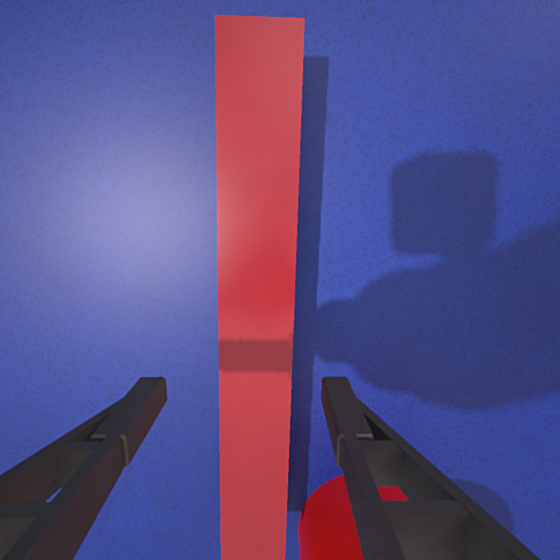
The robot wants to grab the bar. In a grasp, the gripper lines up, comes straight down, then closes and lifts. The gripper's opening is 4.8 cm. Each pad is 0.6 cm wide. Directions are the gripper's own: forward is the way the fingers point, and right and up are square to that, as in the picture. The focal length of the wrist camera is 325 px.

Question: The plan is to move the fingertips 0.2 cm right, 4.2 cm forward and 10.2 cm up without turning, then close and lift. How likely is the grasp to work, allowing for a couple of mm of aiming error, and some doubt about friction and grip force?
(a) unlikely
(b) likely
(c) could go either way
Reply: b

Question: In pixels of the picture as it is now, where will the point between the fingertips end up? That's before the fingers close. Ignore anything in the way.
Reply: [255, 82]

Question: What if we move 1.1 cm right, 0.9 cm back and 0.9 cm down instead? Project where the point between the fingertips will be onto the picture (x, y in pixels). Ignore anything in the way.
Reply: [280, 433]

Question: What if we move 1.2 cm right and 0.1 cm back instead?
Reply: [281, 391]

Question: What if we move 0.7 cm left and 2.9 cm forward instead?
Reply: [235, 350]
